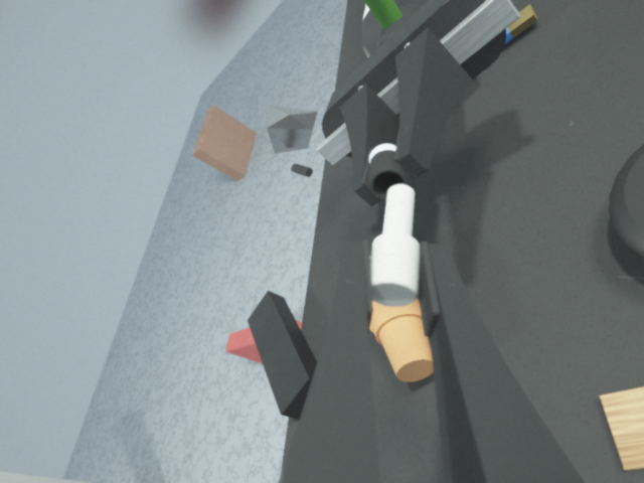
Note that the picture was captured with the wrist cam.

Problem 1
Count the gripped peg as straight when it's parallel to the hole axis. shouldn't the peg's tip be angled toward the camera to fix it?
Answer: no

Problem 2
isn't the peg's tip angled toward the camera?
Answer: yes

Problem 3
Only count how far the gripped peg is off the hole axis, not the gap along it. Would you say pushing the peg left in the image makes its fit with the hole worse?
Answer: No

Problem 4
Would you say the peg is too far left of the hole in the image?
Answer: No

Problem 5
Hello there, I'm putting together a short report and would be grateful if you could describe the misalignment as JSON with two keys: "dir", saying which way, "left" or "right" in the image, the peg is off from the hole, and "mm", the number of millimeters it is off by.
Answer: {"dir": "right", "mm": 4.5}

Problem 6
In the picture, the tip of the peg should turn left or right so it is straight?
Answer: left

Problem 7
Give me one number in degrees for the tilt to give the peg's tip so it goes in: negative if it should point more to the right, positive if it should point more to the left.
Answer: +9°

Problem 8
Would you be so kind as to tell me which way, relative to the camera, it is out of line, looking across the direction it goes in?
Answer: Toward the camera
